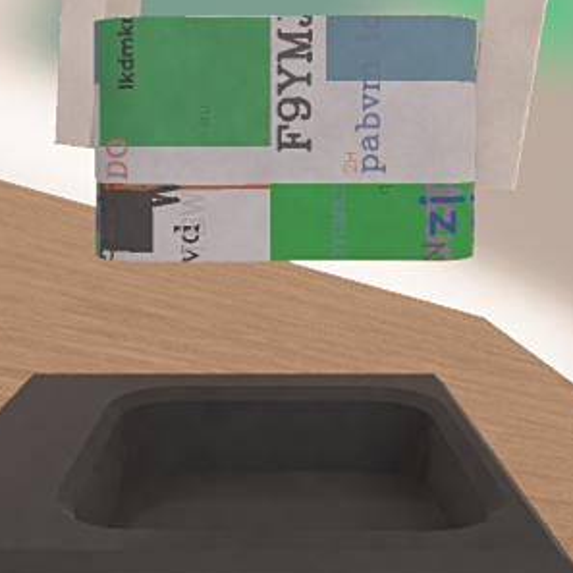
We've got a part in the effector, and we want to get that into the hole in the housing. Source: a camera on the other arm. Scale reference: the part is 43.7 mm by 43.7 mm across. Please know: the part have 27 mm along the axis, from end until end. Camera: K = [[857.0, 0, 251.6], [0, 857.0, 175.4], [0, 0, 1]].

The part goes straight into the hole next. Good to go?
Yes. It's lined up and straight, so guide it straight in.
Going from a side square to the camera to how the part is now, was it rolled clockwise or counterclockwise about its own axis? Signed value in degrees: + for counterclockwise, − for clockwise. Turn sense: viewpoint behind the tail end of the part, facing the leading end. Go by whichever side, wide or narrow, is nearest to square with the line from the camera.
1
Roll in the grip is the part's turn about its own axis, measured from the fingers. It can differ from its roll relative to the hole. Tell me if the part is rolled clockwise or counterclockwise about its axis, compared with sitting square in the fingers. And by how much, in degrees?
counterclockwise, 17°
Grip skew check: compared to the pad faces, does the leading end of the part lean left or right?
right
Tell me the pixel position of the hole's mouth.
(277, 442)
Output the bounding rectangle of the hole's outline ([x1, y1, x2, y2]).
[56, 389, 506, 523]
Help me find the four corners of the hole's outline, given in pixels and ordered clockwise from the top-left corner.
(127, 389), (423, 389), (506, 523), (56, 521)
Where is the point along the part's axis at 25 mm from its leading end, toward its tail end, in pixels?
(281, 50)
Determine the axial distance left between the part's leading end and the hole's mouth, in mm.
27.9 mm
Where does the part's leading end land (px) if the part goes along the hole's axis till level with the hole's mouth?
(281, 441)
